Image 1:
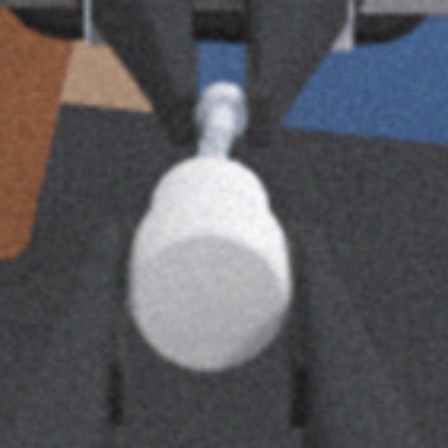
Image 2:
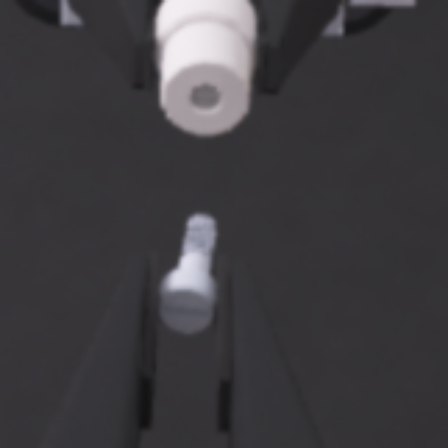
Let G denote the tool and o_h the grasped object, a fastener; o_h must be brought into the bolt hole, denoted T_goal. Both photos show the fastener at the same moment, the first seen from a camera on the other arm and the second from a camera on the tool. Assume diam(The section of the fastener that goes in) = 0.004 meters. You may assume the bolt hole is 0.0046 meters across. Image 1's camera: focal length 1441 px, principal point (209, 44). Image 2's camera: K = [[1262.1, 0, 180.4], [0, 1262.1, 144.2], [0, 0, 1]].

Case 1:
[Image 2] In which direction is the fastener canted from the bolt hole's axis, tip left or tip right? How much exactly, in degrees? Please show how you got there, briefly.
Tip at (202, 226)
10 mm back along its center line: (194, 266)
If it were straight, that would be at (201, 273)
The difference has a component of 7.2 px left
At about 7.61 px/mm, that's 7.2 / 7.61 = 0.9 mm
Its tail end leans asin(0.9 / 10) = 5° that way, so its tip points right
Answer: right, 5°
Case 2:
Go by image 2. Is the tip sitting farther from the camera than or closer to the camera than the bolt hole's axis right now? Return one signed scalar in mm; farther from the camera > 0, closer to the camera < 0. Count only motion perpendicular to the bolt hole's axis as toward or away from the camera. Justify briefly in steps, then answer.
Image 2: tip at (202, 226), bolt hole at (205, 99)
Image 1: tip at (210, 165), bolt hole at (209, 210)
Let g be the gap along the axis, d the offset away from image 2's camera, and s the offset to the right in image 2
s ≈ -0.3 mm
In image 2 it looks 17.6 mm out along the axis: 0.53 g + 0.85 d = 17.6
In image 1 it looks 6.1 mm out along the axis: 0.39 g - 0.92 d + 0.04 s = 6.1
Solving: g = 26.1 mm, d = 4.4 mm
Answer: 4.4
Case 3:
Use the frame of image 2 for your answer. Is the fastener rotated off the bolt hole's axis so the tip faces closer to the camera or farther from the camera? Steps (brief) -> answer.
If it were straight, the fastener would be seen about 38° from end-on
It's seen about 33° from end-on
Its tail end leans 38 - 33 = 5° closer to the camera, so its tip points farther from the camera
Answer: farther
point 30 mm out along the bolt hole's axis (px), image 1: (209, 125)
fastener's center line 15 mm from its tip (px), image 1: (220, 119)
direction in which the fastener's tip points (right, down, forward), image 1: [-0.10, 0.37, -0.92]
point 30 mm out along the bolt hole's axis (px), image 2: (204, 218)
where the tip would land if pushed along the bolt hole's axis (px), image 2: (203, 123)
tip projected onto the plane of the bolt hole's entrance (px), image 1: (209, 244)
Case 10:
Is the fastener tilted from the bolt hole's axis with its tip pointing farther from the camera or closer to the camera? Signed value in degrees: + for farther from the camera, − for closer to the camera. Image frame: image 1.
5
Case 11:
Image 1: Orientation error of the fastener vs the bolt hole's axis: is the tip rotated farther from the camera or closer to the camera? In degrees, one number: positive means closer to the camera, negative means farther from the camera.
-5
